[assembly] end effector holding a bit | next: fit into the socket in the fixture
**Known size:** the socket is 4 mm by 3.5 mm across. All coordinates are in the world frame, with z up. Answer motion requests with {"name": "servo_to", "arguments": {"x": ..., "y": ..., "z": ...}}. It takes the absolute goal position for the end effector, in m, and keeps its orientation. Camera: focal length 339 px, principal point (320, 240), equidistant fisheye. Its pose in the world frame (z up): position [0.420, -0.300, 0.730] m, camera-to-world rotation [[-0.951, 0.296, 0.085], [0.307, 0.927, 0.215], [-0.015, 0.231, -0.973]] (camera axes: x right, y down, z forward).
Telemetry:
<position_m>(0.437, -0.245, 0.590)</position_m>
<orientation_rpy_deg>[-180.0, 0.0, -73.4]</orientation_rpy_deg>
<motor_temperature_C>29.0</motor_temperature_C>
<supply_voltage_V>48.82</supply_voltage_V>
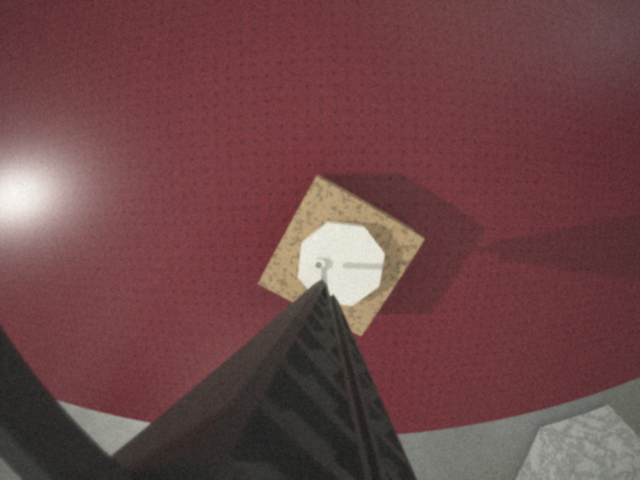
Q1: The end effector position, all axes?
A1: (0.437, -0.245, 0.590)
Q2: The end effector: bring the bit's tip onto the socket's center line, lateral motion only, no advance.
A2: {"name": "servo_to", "arguments": {"x": 0.439, "y": -0.247, "z": 0.590}}
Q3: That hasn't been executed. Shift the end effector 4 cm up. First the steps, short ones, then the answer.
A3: Now at (0.437, -0.245, 0.590)
Move by (0.000, 0.000, 0.040)
x: 0.437 + 0.000 = 0.437
y: -0.245 + 0.000 = -0.245
z: 0.590 + 0.040 = 0.630
=> {"name": "servo_to", "arguments": {"x": 0.437, "y": -0.245, "z": 0.630}}
